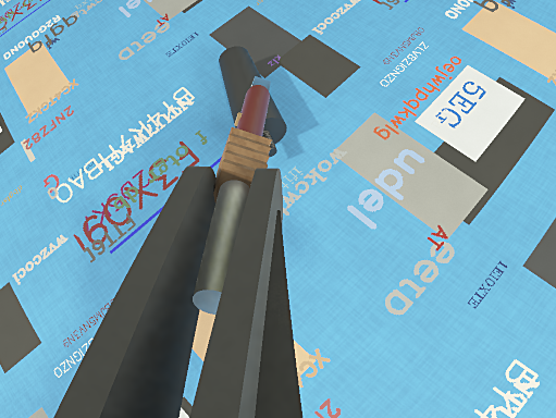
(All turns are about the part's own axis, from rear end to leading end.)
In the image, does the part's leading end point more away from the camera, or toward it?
away
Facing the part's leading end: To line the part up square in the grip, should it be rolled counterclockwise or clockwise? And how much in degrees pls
clockwise, 21°
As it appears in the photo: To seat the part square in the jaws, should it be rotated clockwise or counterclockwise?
counterclockwise
